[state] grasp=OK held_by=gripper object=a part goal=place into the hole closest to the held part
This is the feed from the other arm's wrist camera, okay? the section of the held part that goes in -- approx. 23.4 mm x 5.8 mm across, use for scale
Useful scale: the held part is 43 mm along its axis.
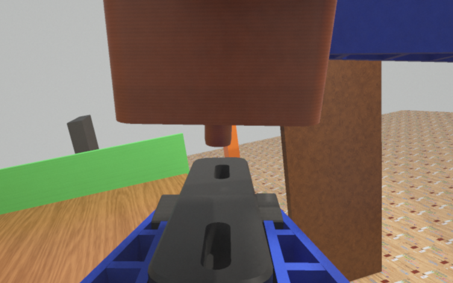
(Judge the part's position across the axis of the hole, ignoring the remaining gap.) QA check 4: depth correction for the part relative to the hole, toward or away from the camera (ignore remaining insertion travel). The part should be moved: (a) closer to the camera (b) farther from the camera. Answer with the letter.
a
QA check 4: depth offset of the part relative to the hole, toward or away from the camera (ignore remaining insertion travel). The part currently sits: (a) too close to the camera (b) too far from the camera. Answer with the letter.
b
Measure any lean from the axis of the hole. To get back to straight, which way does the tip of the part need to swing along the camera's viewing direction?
Toward the camera
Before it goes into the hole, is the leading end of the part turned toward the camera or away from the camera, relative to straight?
away
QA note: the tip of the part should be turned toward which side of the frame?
Right
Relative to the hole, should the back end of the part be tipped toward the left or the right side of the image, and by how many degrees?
Toward the left side, 2 degrees
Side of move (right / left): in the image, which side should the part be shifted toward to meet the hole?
Left
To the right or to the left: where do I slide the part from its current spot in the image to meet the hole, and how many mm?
To the left, 1.2 mm
